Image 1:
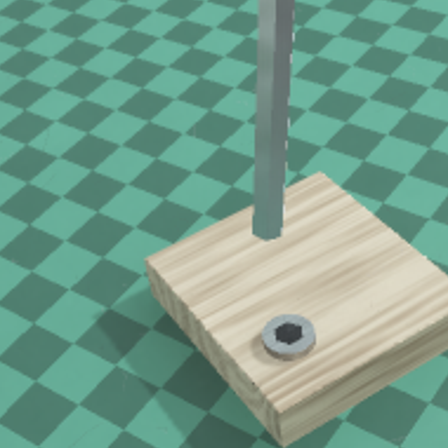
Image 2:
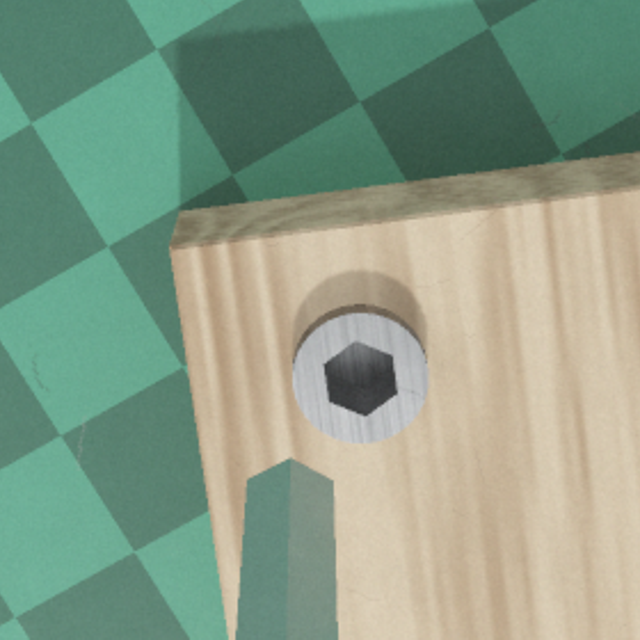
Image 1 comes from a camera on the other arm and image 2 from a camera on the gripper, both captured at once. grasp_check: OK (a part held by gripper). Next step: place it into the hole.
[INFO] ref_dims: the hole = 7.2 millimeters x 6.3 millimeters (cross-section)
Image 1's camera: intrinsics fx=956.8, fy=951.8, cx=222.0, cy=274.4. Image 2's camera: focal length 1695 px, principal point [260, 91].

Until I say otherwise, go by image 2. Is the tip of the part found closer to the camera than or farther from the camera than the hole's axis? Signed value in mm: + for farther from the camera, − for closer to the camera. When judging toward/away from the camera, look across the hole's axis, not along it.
-5.5
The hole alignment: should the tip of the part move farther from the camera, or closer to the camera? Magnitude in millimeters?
farther, 5.5 mm
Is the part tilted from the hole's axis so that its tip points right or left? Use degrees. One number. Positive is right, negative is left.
0.6
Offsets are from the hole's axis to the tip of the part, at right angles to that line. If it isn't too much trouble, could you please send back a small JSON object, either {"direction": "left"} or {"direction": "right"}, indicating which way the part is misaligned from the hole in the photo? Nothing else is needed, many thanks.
{"direction": "left"}
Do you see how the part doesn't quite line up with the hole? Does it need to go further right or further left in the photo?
It needs to go further right.
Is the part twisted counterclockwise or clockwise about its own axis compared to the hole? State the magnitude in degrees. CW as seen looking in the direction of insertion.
clockwise, 8.0 degrees
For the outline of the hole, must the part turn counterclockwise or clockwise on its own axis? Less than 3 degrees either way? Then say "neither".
counterclockwise
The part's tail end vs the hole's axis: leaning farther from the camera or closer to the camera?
farther
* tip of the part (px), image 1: [267, 231]
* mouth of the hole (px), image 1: [288, 333]
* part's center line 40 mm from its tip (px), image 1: [275, 50]
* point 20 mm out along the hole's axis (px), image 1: [283, 272]
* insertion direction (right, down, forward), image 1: [0.11, 0.70, 0.70]
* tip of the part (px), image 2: [290, 499]
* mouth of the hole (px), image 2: [360, 378]
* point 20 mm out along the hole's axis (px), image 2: [369, 463]
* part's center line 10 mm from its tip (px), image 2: [288, 582]
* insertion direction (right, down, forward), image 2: [0.02, -0.17, 0.99]
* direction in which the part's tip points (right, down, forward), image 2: [0.03, -0.28, 0.96]
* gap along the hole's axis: 39.4 mm
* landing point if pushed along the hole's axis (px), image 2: [293, 322]
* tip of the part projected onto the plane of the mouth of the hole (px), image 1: [280, 359]
